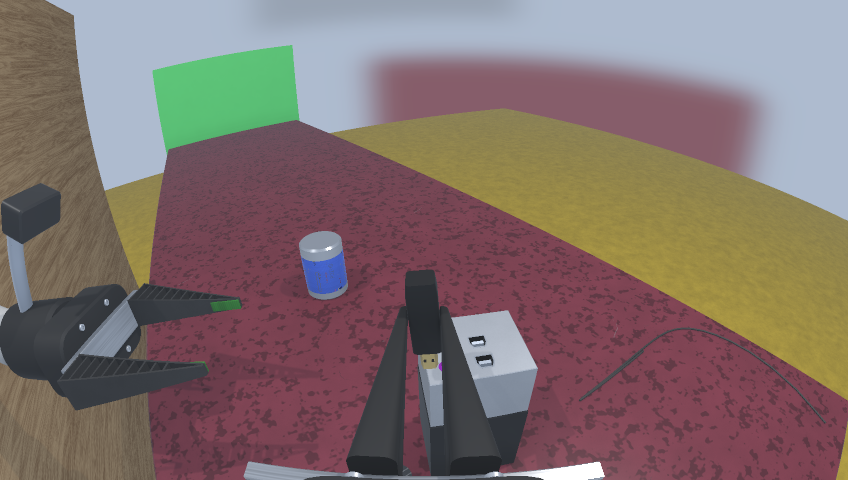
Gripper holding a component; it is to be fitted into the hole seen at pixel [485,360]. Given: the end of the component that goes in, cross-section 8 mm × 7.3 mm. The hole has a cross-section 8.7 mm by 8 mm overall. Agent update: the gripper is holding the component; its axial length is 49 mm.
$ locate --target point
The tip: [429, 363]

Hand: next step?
Swing the component's back end 4° to the right, pivoting on its tip. Twist it 8° anticlockwise, as seen from its back end. Move the component 27 mm to the right and 13 mm further from the camera. Then slide it straight in.
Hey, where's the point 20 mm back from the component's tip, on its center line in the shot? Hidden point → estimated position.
[426, 332]
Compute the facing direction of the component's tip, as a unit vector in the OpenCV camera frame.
[0.09, 0.88, 0.46]
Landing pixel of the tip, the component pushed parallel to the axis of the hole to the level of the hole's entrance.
[430, 378]
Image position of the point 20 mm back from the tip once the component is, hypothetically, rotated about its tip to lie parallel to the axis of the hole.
[429, 332]
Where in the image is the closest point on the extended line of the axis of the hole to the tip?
[486, 346]
